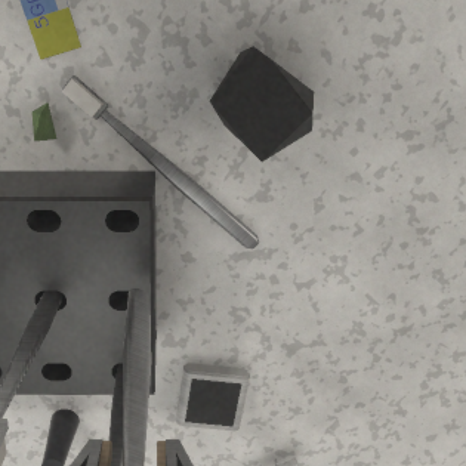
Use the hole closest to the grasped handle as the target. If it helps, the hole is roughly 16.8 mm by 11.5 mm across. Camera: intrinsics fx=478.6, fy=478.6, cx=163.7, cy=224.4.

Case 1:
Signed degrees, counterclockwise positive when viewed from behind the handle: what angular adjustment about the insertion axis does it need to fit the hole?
+26

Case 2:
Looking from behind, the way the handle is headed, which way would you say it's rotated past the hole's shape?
Clockwise.

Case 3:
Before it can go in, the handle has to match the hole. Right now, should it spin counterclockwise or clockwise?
counterclockwise

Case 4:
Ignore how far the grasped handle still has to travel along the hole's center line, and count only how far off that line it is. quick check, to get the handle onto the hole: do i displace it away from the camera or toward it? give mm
away from the camera, 12.1 mm

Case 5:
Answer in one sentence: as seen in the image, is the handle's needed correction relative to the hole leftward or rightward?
Its needed correction is leftward.

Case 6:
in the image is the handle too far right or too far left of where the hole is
too far right

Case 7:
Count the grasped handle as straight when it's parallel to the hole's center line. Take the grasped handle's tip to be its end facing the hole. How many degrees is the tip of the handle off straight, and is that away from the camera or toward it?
4°, away from the camera

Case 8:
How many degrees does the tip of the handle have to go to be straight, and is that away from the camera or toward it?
4°, toward the camera

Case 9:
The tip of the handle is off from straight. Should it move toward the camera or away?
toward
